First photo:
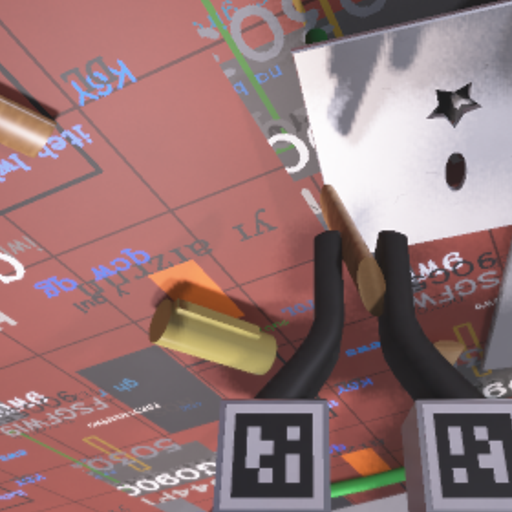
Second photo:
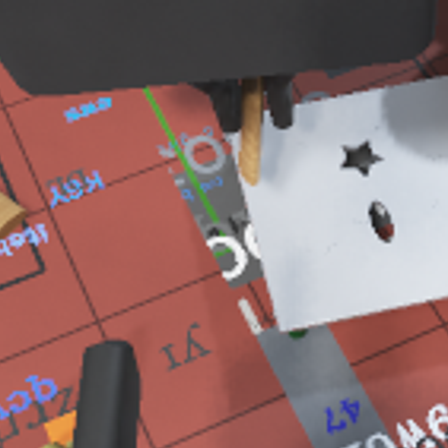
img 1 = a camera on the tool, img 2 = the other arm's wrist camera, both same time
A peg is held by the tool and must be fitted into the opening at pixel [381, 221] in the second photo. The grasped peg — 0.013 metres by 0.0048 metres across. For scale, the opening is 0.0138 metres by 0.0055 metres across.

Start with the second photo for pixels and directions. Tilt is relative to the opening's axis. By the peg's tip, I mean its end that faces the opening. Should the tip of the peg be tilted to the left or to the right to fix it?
The tip should be tilted to the right.
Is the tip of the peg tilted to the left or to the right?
The tip is tilted to the left.
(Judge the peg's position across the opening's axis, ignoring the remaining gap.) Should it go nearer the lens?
Yes
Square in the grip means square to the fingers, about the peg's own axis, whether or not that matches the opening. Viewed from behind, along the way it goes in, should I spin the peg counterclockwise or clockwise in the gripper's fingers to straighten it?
clockwise
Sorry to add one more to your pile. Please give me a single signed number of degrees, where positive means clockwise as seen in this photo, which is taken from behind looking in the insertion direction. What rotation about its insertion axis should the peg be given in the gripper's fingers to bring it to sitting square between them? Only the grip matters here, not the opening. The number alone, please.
14
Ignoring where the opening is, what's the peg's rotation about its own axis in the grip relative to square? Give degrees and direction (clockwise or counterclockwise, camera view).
14° counterclockwise
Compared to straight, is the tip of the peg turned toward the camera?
Yes
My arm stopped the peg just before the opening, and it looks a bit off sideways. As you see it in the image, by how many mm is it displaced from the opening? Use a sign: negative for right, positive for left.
+33.7 mm
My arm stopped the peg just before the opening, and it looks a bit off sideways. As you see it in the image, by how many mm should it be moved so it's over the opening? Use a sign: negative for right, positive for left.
-33.7 mm
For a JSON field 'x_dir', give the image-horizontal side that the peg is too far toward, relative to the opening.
left
